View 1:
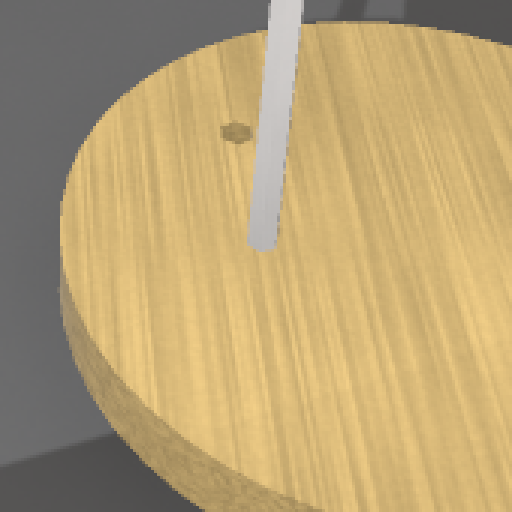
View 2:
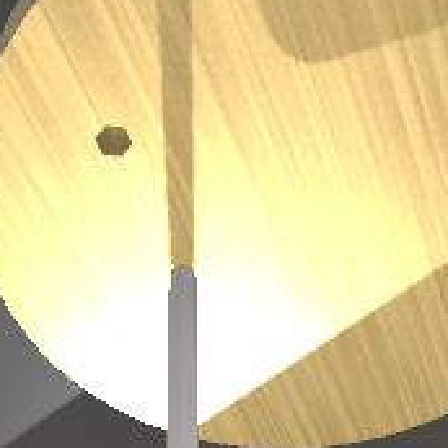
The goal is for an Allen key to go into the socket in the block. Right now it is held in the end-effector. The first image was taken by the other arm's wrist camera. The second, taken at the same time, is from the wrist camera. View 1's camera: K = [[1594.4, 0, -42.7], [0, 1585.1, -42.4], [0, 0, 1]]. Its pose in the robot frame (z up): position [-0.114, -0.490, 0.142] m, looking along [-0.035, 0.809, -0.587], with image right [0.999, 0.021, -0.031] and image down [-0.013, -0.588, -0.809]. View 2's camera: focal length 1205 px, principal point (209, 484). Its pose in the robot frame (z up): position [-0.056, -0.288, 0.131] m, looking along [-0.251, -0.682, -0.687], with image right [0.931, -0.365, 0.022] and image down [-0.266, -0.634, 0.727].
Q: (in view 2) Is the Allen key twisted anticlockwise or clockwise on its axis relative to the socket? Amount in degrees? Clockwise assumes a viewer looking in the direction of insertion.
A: Clockwise, 16°
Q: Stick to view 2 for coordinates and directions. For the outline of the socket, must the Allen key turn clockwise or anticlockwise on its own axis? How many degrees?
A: Anticlockwise, 16°
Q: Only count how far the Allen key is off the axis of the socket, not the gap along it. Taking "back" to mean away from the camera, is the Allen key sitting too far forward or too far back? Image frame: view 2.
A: too far back
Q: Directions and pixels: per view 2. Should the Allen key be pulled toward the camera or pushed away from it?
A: pulled
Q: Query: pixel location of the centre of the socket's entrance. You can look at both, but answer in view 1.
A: (236, 132)
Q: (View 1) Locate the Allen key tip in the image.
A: (262, 241)
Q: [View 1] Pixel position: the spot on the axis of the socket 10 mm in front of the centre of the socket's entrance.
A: (242, 67)
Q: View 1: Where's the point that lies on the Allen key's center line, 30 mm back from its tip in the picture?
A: (285, 25)
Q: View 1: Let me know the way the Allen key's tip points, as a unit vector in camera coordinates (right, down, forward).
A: [0.04, 0.81, 0.59]
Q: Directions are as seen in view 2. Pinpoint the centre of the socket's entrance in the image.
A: (113, 141)
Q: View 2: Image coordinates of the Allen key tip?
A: (182, 274)
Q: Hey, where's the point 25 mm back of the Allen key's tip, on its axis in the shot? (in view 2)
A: (183, 422)
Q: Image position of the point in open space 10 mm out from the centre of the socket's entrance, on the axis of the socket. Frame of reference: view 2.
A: (110, 193)
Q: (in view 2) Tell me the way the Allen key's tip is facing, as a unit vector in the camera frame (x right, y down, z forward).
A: [-0.02, -0.73, 0.68]
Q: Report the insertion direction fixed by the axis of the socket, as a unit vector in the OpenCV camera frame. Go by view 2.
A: [-0.02, -0.73, 0.69]
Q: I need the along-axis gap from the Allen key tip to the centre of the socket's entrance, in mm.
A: 0.9 mm
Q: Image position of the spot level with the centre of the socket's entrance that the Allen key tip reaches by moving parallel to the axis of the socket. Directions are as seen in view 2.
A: (182, 269)
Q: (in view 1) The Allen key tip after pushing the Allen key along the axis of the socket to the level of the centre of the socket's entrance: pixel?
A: (261, 247)
